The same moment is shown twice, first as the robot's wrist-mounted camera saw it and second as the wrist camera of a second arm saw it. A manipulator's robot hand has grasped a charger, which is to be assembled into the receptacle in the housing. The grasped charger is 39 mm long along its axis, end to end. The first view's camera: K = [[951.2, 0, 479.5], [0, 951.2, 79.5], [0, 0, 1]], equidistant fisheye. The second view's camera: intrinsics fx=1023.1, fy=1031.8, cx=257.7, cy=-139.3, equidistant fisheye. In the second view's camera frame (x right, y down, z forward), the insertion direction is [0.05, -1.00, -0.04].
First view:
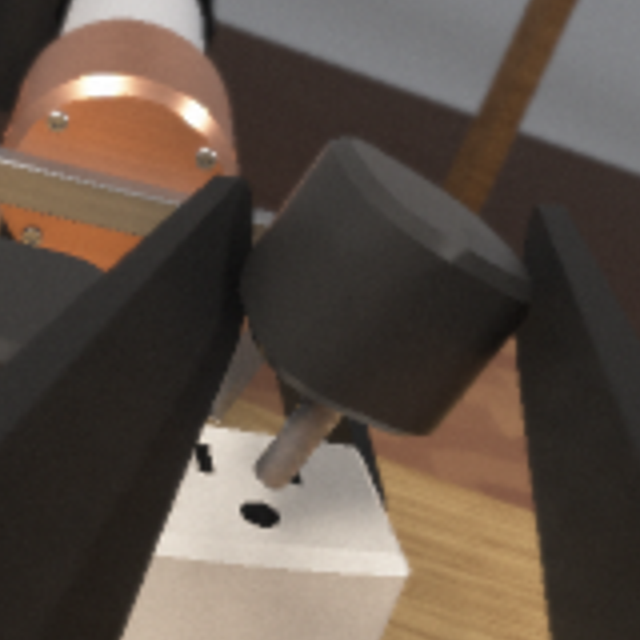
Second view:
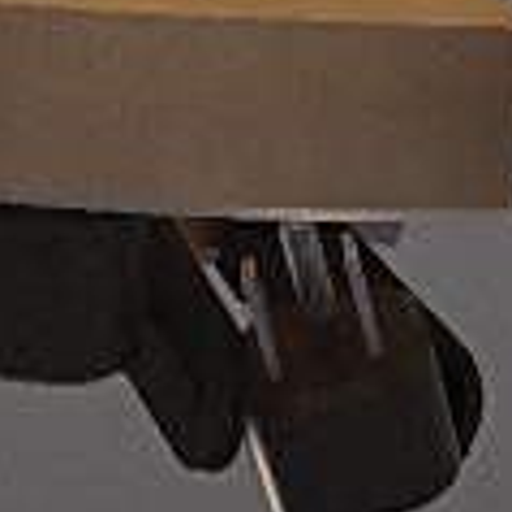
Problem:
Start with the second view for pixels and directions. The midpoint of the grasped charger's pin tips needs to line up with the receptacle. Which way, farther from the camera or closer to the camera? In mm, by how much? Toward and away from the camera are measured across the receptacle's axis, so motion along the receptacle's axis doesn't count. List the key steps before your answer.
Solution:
The second view: tip at [295, 238], receptacle at [325, 179]
The first view: tip at [258, 449], receptacle at [253, 486]
Let g be the gap along the axis, d the offset away from the second view's camera, and s the offset to the right in the second view
s ≈ -3.1 mm
In the second view it looks 7.8 mm out along the axis: 0.94 g - 0.34 d = 7.8
In the first view it looks -0.7 mm across the axis (right is positive): 0.42 d + 0.91 s = -0.7
Solving: g = 10.1 mm, d = 5.1 mm
So: Closer, 5.1 mm

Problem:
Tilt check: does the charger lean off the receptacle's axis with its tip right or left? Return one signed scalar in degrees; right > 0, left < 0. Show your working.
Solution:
Tip at [295, 238]
30 mm back along its center line: [349, 423]
If it were straight, that would be at [280, 432]
The difference has a component of 68.2 px right
At about 7.32 px/mm, that's 68.2 / 7.32 = 9.3 mm
Its rear end leans asin(9.3 / 30) = 18° that way, so its tip points left
So: -18

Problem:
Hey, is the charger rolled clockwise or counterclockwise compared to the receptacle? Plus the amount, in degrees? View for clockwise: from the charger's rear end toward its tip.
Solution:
Counterclockwise, 3 degrees

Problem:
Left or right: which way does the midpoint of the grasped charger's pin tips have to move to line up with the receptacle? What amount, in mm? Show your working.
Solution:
Tip at [295, 238], receptacle at [325, 179]
Gap along the axis ≈ 10.1 mm
Pushed straight in, it lands at [300, 163]
Its miss has a component of 25.9 px left
Scale that way ≈ 8.22 px/mm
Offset = 25.9 / 8.22 = 3.2 mm
So: Right, 3.2 mm
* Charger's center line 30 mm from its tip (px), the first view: [397, 266]
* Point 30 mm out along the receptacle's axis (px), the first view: [312, 297]
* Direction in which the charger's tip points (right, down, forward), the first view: [-0.59, 0.80, 0.02]
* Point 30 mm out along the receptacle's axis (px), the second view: [308, 392]
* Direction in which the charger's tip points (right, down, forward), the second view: [-0.26, -0.96, -0.06]
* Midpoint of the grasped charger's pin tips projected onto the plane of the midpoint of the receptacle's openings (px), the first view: [240, 509]

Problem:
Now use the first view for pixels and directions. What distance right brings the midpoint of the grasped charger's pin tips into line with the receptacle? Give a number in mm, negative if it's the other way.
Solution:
0.7
